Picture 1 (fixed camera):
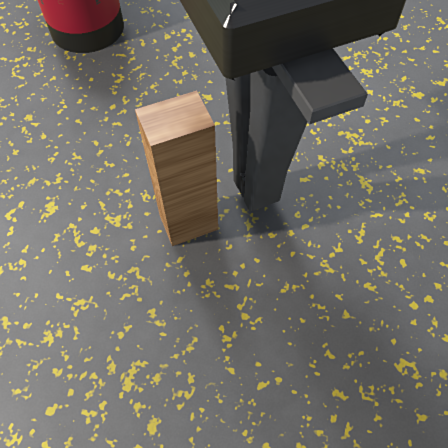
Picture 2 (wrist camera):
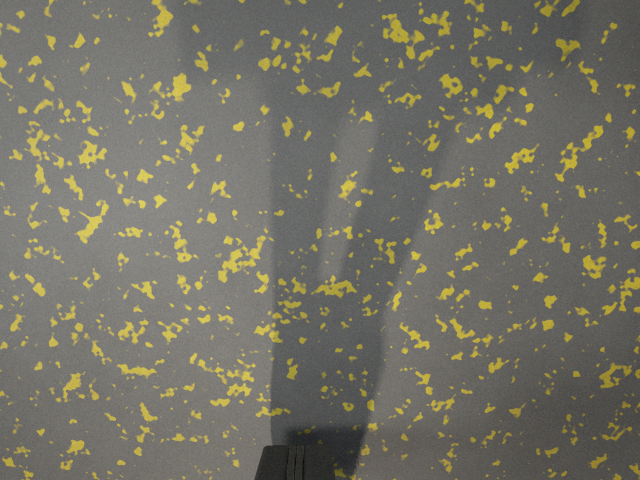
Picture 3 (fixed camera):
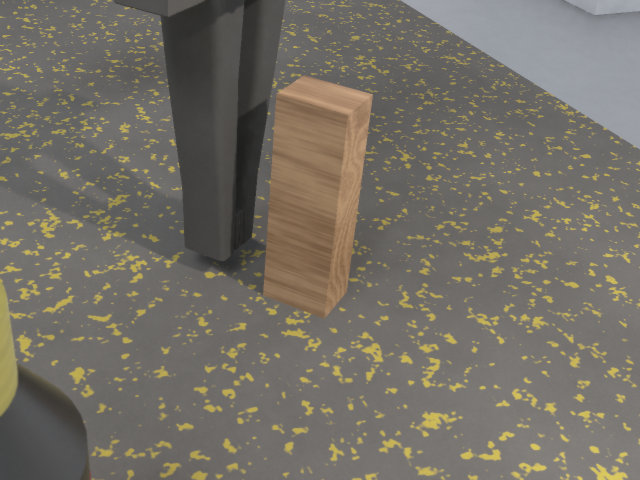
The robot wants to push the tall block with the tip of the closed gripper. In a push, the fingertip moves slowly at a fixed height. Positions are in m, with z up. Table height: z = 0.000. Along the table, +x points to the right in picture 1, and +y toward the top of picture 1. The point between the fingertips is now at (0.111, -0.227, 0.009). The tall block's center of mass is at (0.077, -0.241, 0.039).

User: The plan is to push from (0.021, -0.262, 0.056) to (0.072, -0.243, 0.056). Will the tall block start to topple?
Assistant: Yes

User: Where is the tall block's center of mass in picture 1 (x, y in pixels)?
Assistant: (182, 178)
